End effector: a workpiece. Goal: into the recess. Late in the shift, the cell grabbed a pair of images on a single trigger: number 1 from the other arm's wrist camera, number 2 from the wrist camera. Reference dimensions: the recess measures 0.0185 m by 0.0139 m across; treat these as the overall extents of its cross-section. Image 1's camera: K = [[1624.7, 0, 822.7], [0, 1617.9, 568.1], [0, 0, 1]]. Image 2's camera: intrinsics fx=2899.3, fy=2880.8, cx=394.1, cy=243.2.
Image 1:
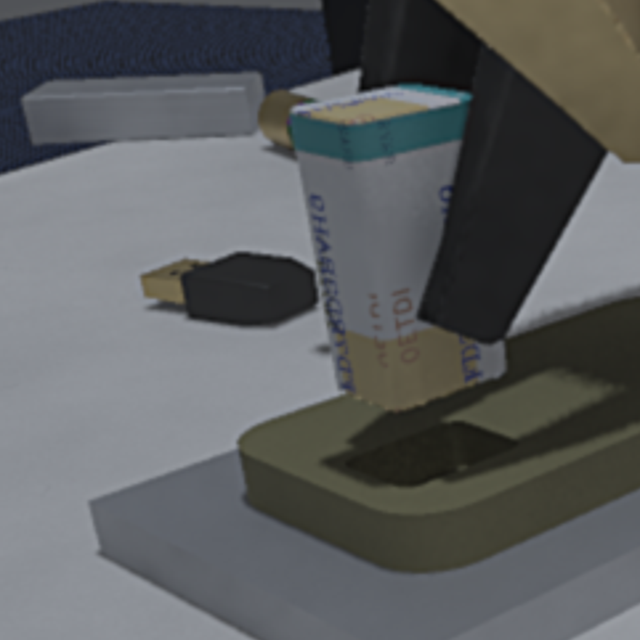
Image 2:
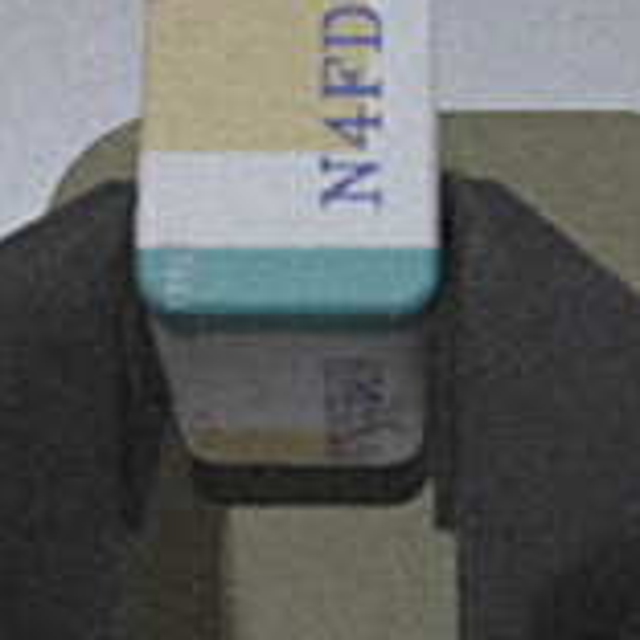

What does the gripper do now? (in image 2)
It's lined up and straight, so push it straight in.
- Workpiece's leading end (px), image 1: (423, 381)
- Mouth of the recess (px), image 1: (433, 452)
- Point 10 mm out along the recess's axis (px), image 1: (422, 377)
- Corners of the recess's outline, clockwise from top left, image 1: (336, 462), (456, 417), (527, 443), (406, 491)
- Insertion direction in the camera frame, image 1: [0.02, 0.89, 0.46]
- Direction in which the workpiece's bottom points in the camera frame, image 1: [0.03, 0.89, 0.45]
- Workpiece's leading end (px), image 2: (304, 308)
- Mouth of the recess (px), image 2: (310, 349)
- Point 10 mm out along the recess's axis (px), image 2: (305, 305)
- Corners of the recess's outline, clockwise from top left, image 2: (191, 196), (431, 196), (432, 507), (185, 507)
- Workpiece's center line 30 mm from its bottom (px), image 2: (290, 140)
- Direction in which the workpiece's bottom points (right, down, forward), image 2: [-0.01, 0.27, 0.96]
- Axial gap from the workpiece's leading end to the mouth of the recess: 9 mm
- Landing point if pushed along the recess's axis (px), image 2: (309, 349)
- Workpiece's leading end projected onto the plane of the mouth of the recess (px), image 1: (433, 452)
